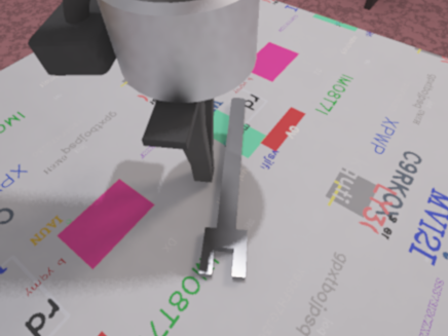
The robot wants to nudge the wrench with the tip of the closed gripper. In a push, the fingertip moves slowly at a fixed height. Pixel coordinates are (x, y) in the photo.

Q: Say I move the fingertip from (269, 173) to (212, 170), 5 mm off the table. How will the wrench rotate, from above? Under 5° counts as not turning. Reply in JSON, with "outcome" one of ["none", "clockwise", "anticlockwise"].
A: {"outcome": "anticlockwise"}
